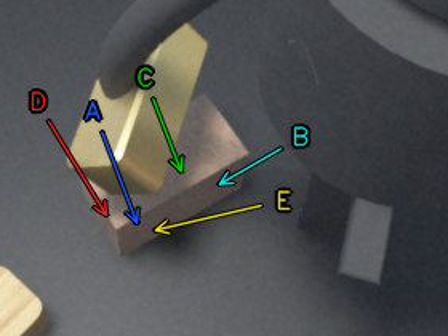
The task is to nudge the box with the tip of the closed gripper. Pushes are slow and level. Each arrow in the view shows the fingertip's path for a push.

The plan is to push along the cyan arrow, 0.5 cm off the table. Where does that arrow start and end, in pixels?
From [281, 148] to [219, 184]

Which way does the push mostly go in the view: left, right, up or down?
left

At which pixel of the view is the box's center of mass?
[162, 176]

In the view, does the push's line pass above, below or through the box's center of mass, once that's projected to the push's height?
Below it

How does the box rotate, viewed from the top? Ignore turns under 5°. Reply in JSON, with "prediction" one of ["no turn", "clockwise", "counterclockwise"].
{"prediction": "clockwise"}
